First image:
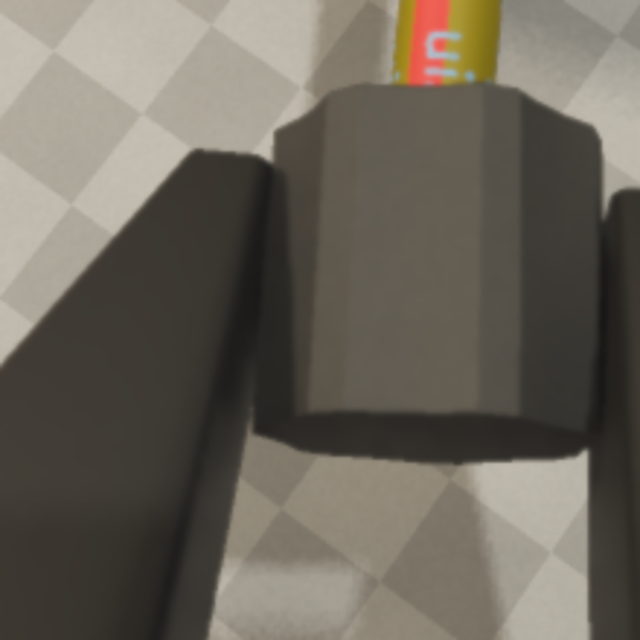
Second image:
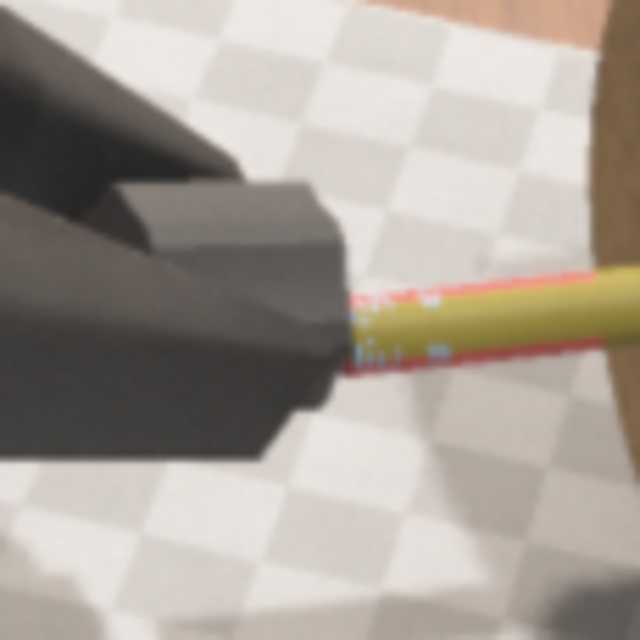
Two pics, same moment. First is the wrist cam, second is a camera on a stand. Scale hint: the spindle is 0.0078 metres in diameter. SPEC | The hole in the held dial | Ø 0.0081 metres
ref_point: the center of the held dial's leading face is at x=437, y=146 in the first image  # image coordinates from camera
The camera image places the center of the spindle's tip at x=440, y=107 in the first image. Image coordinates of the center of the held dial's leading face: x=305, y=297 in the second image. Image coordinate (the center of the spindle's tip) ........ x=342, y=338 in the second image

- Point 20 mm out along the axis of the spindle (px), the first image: x=415, y=379
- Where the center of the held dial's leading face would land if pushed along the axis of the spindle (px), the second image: x=348, y=292
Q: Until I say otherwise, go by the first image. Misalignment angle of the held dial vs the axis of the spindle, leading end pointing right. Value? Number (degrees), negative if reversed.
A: -3.3
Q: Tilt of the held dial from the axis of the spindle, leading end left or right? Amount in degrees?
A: Left, 3.3°
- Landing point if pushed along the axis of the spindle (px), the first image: x=442, y=85
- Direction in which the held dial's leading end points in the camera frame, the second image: [0.93, 0.03, 0.37]
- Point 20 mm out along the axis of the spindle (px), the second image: x=145, y=359
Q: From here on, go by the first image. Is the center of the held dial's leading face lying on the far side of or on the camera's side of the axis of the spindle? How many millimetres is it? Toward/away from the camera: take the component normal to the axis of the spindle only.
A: Camera's side, 5.6 mm
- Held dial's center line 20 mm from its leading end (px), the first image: x=428, y=438
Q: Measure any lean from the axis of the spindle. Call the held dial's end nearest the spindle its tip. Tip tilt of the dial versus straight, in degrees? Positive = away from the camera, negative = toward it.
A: +7.8°
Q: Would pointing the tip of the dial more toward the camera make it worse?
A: No
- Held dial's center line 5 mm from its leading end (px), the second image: x=258, y=298
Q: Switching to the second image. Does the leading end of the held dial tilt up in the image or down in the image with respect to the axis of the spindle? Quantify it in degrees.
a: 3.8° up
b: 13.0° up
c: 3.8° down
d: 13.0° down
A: c
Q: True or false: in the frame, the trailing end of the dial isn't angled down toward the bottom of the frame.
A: True
